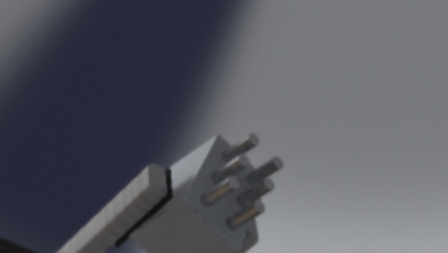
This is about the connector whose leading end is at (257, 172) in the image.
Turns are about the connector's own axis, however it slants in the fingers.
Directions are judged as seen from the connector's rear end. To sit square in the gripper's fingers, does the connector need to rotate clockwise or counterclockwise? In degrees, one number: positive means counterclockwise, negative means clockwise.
-19

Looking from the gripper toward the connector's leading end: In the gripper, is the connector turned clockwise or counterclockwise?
counterclockwise

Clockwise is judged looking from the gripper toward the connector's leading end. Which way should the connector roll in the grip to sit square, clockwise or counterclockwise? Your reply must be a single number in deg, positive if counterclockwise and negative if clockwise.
-19

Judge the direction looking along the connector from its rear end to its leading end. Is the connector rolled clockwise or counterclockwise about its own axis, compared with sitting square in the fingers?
counterclockwise
